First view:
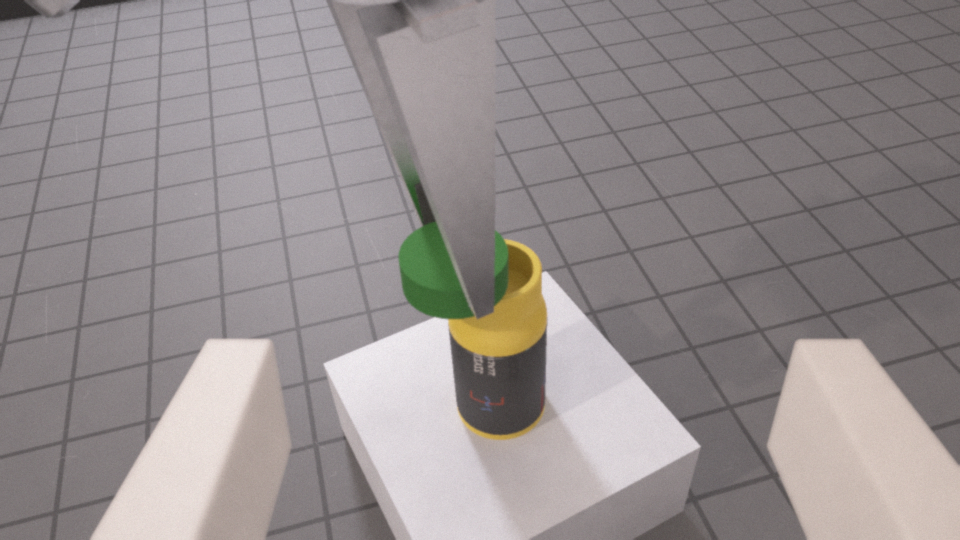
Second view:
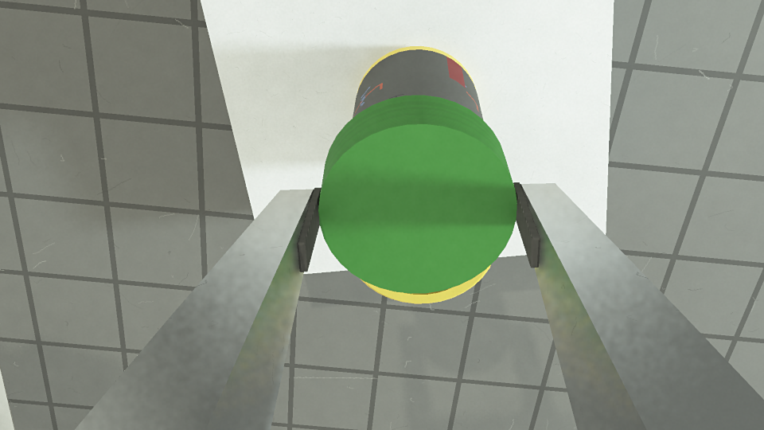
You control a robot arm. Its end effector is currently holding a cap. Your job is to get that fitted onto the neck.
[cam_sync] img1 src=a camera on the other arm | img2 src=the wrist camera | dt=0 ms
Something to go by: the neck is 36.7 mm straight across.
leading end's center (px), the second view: (415, 180)
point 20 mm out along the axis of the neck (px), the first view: (494, 230)

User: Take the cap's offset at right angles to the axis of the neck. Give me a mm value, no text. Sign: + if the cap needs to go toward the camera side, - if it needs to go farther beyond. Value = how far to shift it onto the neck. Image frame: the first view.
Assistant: -7.1

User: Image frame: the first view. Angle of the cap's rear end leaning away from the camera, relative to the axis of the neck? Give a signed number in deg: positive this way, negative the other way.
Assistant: 2

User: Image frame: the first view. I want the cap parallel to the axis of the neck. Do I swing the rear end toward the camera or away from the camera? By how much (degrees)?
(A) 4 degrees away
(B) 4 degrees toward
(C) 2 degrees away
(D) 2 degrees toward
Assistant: D

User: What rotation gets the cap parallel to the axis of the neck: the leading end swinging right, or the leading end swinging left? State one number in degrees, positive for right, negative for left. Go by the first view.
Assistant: 1
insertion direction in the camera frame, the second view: [0.03, -0.50, 0.86]
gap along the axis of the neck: 0.9 mm
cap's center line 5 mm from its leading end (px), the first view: (454, 272)
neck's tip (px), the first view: (495, 268)
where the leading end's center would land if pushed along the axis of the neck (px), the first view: (455, 283)
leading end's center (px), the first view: (455, 282)
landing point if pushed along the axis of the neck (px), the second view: (415, 178)
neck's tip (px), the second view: (420, 243)
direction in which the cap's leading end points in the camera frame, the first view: [0.03, 0.74, 0.67]
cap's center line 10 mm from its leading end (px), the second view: (416, 202)
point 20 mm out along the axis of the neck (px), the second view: (422, 294)

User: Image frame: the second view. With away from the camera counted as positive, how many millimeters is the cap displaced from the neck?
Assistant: -17.5 mm

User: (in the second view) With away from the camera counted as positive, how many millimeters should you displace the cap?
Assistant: 17.5 mm
